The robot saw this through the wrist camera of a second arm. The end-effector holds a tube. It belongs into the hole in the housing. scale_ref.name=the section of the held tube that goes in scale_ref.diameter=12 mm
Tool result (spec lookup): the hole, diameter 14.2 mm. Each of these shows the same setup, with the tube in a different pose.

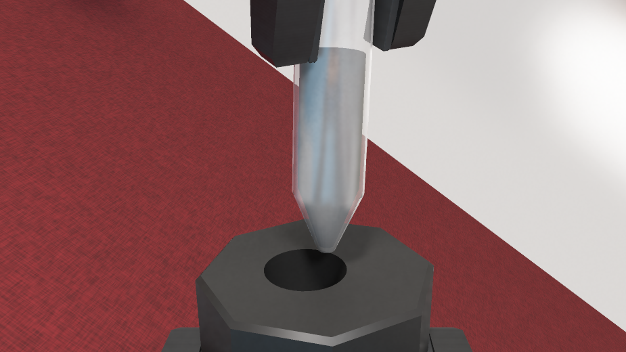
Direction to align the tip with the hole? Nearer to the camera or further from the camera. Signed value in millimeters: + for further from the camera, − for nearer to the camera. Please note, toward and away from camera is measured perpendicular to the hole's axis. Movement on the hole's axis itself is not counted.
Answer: -1.9
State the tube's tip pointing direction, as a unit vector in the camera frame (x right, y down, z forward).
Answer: [-0.02, 0.93, 0.36]
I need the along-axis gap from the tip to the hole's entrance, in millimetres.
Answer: 2.8 mm

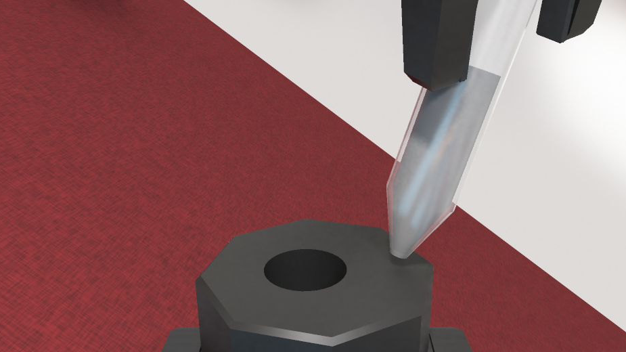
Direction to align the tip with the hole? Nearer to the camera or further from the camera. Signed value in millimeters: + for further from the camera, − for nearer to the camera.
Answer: -2.3
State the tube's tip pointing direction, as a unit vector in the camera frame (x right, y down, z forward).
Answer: [-0.31, 0.92, 0.25]
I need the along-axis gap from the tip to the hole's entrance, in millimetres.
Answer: 1.9 mm

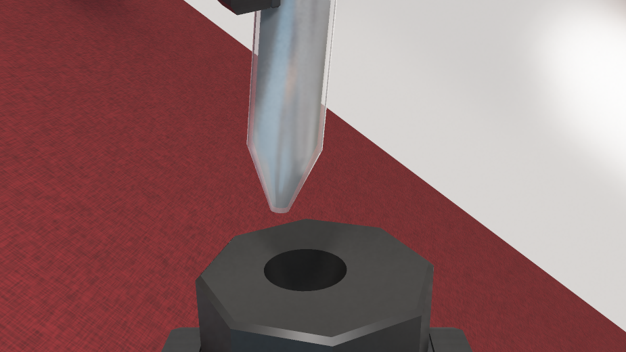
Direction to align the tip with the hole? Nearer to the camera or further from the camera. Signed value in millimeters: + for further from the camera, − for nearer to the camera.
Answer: 0.5
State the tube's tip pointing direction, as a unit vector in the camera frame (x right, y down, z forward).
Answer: [-0.09, 0.95, 0.31]
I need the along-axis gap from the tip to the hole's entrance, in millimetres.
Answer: 11.4 mm

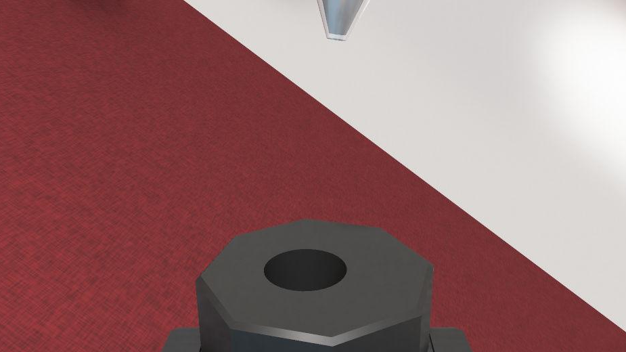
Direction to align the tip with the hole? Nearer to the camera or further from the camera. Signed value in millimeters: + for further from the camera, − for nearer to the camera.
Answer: -1.2
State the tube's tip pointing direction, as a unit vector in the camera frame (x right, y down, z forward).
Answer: [-0.13, 0.95, 0.29]
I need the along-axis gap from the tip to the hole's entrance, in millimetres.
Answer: 38.7 mm

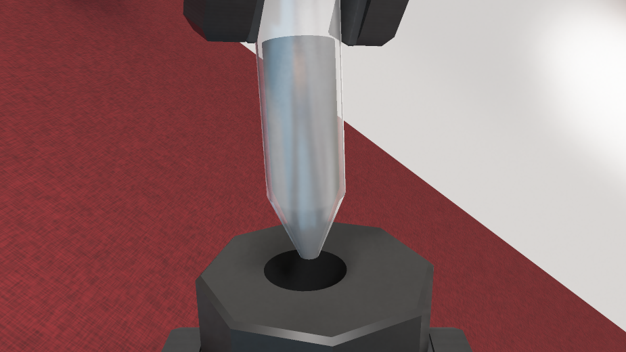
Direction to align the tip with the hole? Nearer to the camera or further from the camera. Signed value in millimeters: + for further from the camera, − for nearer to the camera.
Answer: 6.2
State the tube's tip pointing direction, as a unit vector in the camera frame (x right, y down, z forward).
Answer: [0.04, 0.93, 0.37]
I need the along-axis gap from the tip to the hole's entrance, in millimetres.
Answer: 6.2 mm

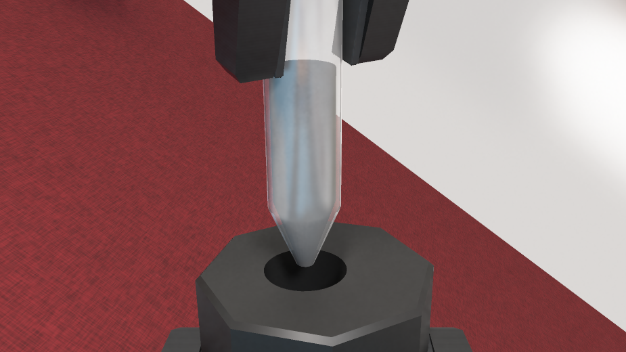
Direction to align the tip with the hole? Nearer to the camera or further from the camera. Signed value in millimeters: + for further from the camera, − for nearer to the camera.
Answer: 0.0
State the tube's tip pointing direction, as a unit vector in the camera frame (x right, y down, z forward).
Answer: [0.01, 0.92, 0.38]
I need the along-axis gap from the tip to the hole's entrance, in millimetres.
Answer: 1.3 mm

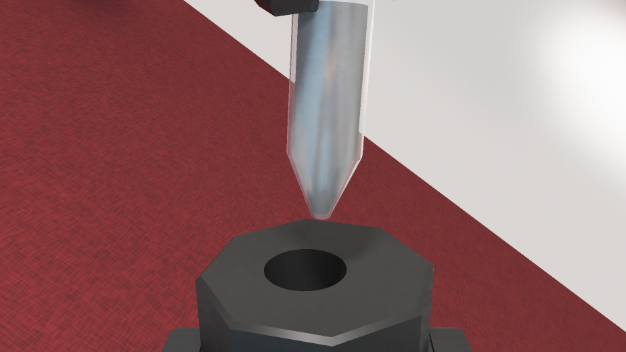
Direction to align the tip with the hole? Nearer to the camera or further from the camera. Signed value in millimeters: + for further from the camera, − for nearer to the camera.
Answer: 1.0
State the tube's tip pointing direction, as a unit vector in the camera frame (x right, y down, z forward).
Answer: [-0.05, 0.94, 0.34]
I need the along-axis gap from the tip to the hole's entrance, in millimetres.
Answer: 10.5 mm

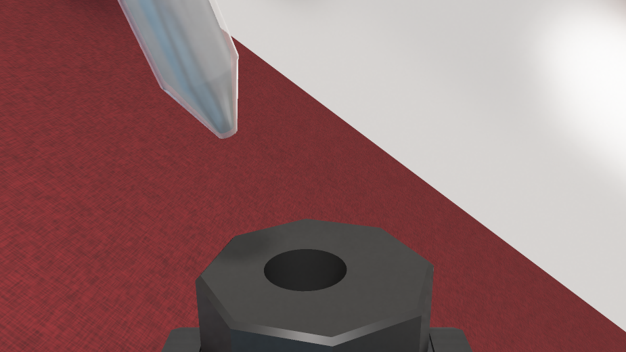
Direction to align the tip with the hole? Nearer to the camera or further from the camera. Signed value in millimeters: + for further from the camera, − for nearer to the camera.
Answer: 2.9
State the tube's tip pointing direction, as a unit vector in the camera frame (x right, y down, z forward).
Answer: [0.31, 0.81, 0.50]
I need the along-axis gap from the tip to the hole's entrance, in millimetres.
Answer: 25.7 mm
